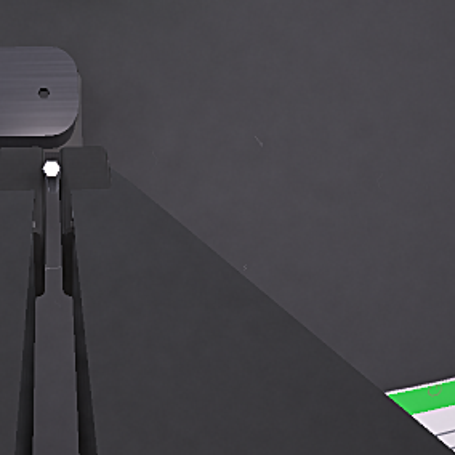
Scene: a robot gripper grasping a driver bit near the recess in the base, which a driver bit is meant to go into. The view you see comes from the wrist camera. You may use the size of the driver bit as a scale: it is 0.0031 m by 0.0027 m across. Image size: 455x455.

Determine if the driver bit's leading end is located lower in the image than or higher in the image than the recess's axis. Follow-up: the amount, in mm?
lower, 26.4 mm

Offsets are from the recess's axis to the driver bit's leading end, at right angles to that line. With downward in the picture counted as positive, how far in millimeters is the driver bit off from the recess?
+26.4 mm

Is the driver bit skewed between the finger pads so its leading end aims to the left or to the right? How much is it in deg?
0°

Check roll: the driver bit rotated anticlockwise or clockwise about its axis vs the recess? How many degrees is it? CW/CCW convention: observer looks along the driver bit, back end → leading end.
Hard to tell from this view: somewhere between 29° clockwise and 5° anticlockwise. A closer look or another angle would help.

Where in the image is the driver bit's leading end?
(53, 187)

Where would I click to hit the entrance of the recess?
(43, 93)

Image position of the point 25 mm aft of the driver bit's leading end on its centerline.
(52, 180)

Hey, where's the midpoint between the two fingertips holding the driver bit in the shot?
(52, 175)

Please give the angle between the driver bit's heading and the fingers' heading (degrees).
31°

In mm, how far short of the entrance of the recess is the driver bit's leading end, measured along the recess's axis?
Can't tell exactly when looking along the axis: probably 2 to 19 mm. A side view would help.

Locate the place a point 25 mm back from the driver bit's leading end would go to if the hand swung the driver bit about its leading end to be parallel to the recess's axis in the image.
(53, 180)

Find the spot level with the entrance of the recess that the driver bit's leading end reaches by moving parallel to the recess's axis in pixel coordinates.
(53, 189)
